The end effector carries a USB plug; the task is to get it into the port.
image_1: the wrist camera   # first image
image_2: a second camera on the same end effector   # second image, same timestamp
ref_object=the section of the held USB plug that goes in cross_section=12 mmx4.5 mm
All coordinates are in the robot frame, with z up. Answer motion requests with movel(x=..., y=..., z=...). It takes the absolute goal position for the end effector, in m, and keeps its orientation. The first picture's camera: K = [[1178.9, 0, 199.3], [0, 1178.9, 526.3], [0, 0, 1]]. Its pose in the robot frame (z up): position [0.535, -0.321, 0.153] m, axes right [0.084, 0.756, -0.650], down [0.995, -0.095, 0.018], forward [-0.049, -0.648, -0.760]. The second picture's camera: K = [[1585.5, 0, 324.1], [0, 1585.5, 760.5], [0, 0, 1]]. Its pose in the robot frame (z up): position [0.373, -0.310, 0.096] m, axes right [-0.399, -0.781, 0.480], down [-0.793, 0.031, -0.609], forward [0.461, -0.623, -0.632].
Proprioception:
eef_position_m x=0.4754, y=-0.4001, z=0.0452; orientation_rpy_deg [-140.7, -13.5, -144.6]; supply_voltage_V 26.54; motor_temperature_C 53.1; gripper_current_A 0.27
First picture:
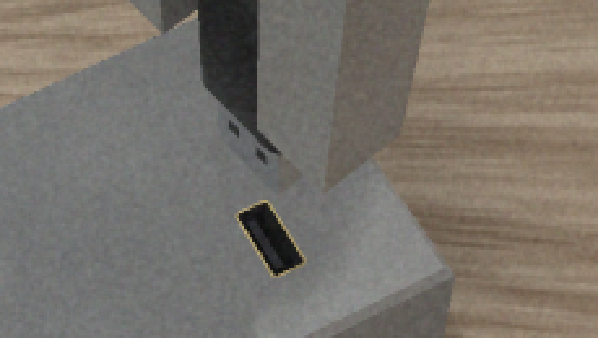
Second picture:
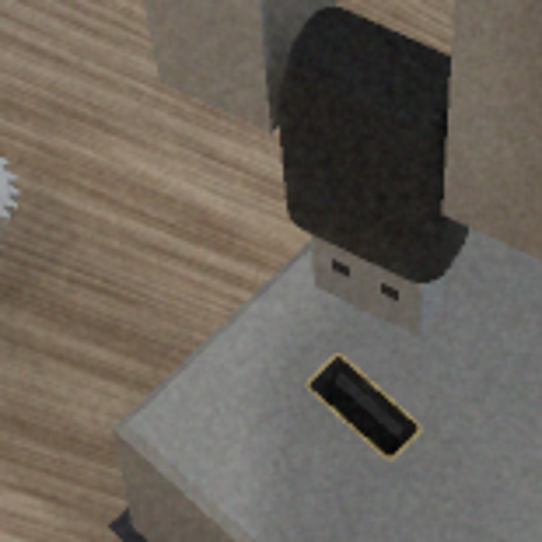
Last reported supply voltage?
26.54 V

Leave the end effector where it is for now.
movel(x=0.4754, y=-0.4001, z=0.0452)

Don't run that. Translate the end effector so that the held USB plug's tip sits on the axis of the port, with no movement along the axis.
movel(x=0.4734, y=-0.4000, z=0.0443)
